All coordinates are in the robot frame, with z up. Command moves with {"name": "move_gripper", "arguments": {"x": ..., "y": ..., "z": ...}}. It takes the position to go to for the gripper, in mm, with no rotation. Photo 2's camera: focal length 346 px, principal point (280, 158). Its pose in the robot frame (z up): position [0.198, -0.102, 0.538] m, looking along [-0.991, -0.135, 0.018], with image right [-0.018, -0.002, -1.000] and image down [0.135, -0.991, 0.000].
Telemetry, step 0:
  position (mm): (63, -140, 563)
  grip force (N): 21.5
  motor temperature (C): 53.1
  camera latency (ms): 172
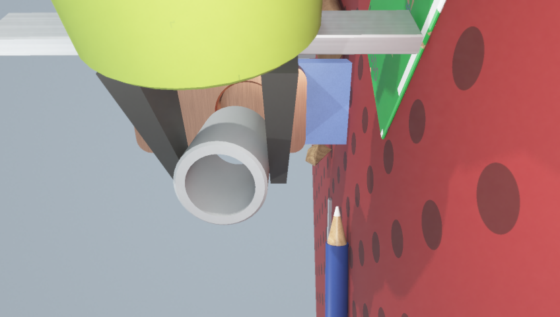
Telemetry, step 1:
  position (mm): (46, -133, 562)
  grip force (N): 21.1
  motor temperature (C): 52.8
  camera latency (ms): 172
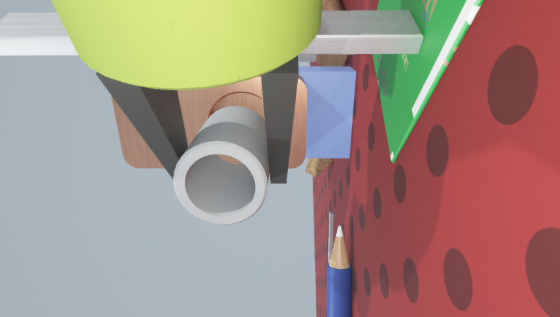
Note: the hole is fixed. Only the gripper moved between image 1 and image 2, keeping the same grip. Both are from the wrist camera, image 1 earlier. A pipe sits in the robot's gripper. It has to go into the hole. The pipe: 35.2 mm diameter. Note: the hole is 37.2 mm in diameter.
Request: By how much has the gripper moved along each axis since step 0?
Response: (-17, 7, -1)
